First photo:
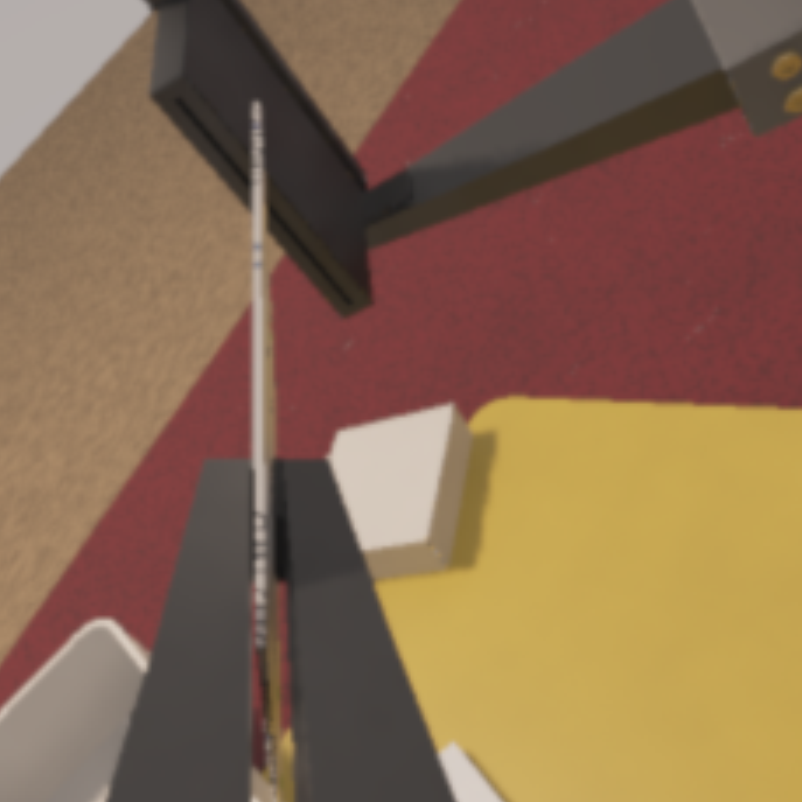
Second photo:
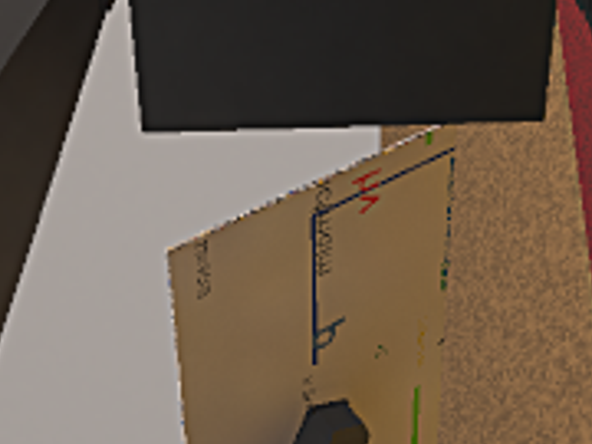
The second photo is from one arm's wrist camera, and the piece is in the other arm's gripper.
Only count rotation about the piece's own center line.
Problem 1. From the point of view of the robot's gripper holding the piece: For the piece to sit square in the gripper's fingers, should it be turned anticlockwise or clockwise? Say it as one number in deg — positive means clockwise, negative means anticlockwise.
3

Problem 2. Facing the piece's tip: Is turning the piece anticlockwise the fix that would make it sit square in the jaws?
yes

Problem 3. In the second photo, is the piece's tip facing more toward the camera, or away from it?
toward

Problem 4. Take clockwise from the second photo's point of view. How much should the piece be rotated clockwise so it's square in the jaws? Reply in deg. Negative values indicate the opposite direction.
-3

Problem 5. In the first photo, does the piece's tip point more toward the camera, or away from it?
away
